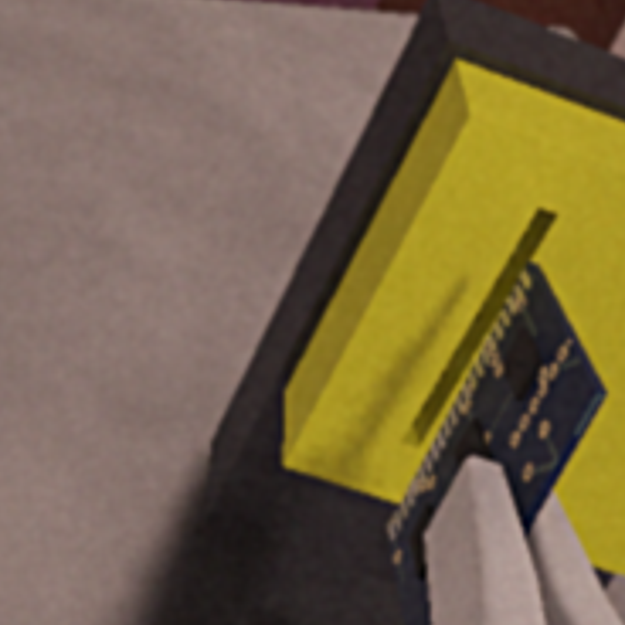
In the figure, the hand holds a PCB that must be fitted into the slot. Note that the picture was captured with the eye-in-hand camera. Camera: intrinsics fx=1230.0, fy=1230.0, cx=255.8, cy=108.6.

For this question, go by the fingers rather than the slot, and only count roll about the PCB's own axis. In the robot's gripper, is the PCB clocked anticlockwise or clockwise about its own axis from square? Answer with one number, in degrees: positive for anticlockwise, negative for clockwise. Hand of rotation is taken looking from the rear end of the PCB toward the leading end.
0

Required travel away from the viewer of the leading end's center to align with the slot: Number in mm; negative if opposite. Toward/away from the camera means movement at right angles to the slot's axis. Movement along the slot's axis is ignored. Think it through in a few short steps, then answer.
Leading end at [460, 400], slot at [475, 334]
Gap along the axis ≈ 17.0 mm
Pushed straight in, it lands at [447, 325]
Its miss has a component of 13.6 px toward the viewer
Scale that way ≈ 5.43 px/mm
Offset = 13.6 / 5.43 = 2.5 mm
=> 2.5

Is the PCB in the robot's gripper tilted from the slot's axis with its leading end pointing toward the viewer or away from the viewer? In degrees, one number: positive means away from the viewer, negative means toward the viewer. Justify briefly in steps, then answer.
If it were straight, the PCB would be seen about 41° from end-on
It's seen about 34° from end-on
Its rear end leans 41 - 34 = 7° toward the viewer, so its leading end points away from the viewer
=> 7

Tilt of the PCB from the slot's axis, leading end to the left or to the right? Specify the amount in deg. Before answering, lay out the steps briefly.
Leading end at [460, 400]
10 mm back along its center line: [473, 443]
If it were straight, that would be at [468, 452]
The difference has a component of 6.6 px to the right
At about 7.82 px/mm, that's 6.6 / 7.82 = 0.8 mm
Its rear end leans asin(0.8 / 10) = 5° that way, so its leading end points to the left
=> left, 5°
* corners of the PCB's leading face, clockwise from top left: [527, 261], [538, 265], [397, 529], [387, 526]
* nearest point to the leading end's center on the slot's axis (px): [490, 410]
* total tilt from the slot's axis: 9°
